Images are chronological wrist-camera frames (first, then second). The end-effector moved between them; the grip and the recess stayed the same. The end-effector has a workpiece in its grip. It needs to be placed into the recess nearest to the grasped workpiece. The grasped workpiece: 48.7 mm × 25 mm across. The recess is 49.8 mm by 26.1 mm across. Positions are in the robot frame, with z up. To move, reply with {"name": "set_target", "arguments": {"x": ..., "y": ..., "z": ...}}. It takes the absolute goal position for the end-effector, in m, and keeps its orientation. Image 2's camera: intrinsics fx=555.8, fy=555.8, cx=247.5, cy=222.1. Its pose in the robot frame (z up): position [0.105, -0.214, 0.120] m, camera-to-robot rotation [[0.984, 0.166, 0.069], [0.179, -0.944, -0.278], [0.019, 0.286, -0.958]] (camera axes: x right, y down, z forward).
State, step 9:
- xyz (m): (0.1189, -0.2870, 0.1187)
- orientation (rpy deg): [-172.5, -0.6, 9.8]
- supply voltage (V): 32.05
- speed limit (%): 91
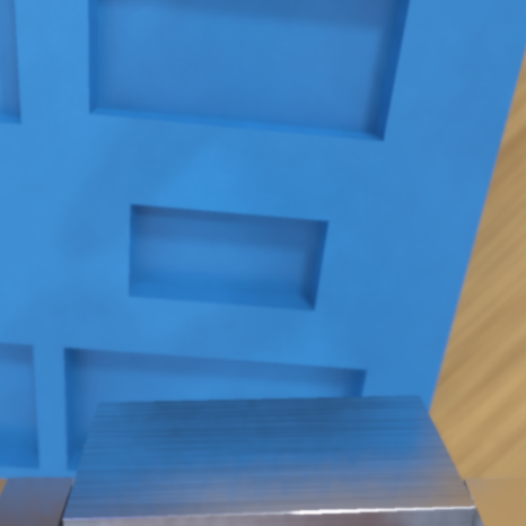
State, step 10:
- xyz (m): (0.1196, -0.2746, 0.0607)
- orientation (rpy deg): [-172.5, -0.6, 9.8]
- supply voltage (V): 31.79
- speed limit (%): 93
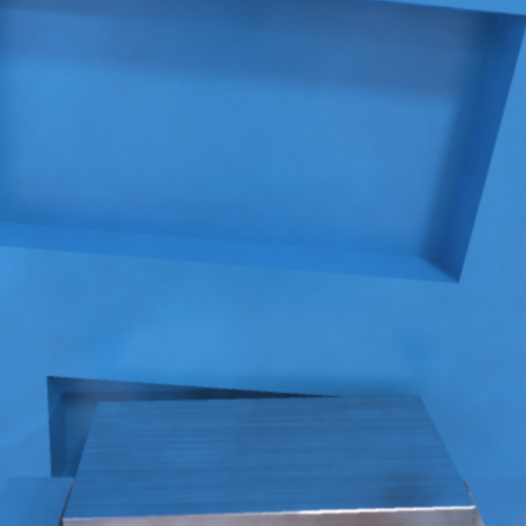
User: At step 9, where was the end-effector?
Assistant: (0.1189, -0.2870, 0.1187)

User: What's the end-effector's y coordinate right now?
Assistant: -0.2746
